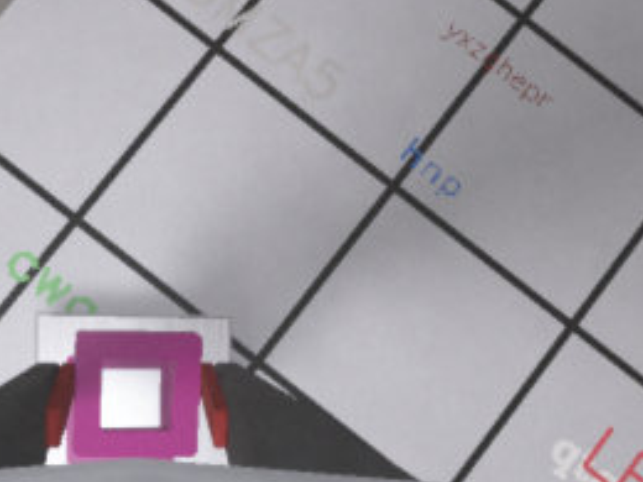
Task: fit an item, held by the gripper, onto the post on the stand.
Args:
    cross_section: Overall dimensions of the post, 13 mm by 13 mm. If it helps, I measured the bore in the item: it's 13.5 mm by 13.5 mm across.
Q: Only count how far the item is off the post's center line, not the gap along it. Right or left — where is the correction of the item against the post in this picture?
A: Left
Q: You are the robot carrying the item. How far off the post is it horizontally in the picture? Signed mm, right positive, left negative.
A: +1 mm
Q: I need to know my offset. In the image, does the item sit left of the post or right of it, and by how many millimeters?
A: Right of it, 1 mm
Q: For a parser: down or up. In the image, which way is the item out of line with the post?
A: up
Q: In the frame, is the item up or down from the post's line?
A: It's up from the line in the frame.
